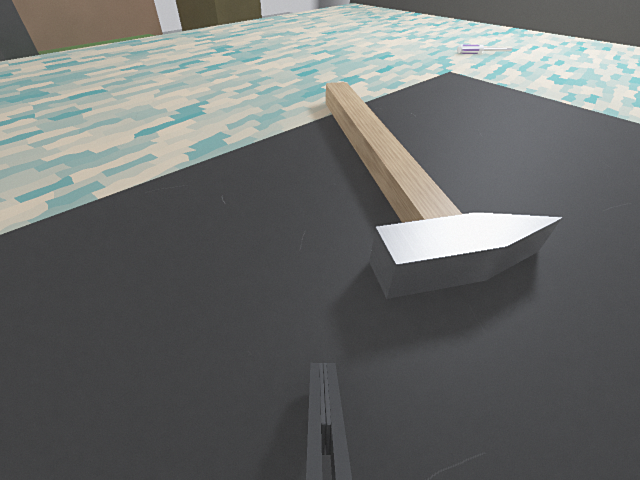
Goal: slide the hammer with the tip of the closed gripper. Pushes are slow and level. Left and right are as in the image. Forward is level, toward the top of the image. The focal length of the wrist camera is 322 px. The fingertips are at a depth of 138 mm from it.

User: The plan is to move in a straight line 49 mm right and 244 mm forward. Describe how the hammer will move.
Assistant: It slides, and turns clockwise by about 10° (seen from above).

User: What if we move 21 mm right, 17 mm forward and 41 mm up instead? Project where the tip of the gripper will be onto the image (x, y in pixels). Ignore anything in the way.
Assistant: [382, 283]
